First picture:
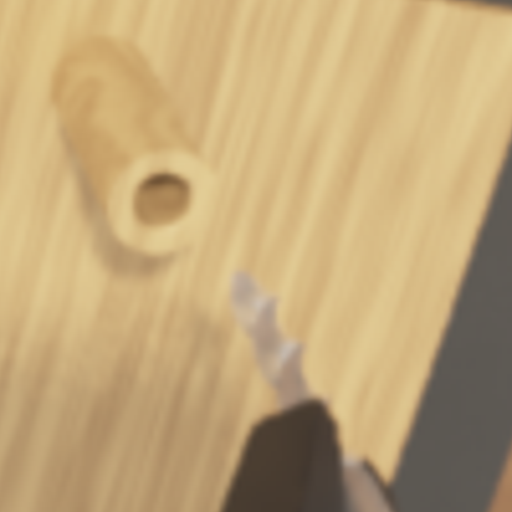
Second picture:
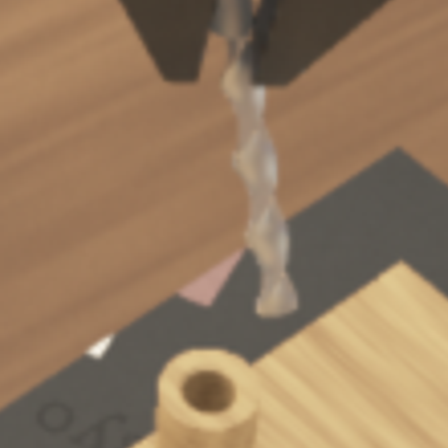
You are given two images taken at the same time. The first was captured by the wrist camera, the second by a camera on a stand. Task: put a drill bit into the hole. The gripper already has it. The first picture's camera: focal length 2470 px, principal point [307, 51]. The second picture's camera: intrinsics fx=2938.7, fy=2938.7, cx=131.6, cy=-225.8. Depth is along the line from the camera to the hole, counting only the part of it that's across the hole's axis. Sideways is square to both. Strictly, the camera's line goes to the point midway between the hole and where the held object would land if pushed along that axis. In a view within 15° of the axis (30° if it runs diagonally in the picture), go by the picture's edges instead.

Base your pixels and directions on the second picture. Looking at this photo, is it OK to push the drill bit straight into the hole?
No. Swing the drill bit's back end 10° to the right, pivoting on its leading end. Move the drill bit 0.0053 m to the left and 0.0025 m nearer to the camera. Then push it straight in.
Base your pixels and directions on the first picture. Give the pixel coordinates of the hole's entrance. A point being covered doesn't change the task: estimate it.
[163, 202]
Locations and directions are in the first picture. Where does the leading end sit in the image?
[248, 288]
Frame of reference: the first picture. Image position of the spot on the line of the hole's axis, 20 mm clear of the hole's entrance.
[229, 326]
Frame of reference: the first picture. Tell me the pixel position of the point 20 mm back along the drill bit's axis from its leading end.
[299, 392]
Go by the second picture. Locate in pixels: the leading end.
[277, 308]
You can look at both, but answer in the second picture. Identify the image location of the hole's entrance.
[209, 389]
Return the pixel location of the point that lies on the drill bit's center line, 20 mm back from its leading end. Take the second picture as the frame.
[253, 152]
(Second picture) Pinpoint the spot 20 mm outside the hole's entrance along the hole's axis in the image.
[221, 238]
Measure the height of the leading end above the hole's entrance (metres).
0.0089
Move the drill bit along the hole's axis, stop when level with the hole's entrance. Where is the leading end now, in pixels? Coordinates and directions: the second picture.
[270, 373]
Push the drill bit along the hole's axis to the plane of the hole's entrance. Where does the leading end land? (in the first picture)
[219, 235]
